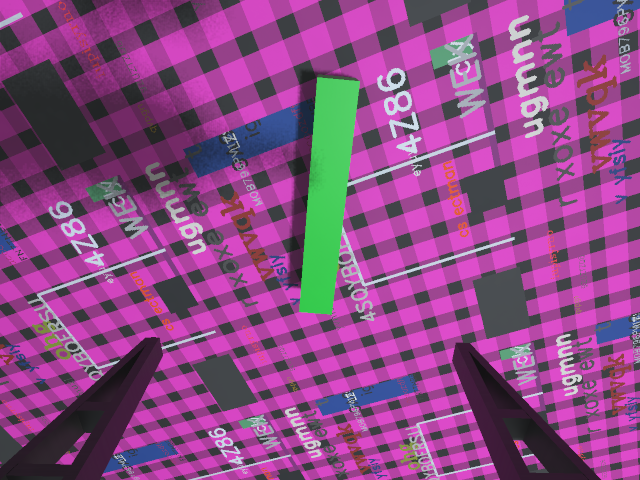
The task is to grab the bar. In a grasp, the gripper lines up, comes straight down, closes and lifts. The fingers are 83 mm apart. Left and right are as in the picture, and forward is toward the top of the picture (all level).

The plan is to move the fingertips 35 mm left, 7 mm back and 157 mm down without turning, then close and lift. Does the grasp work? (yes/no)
no

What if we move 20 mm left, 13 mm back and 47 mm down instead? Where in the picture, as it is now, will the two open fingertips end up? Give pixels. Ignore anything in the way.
[160, 294] and [365, 297]

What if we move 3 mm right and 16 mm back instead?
[180, 388] and [456, 393]

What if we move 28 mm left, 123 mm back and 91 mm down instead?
[204, 403] and [337, 405]

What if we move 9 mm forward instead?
[155, 320] and [458, 326]

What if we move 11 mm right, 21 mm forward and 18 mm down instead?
[209, 252] and [482, 257]

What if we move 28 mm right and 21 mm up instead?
[248, 408] and [602, 414]
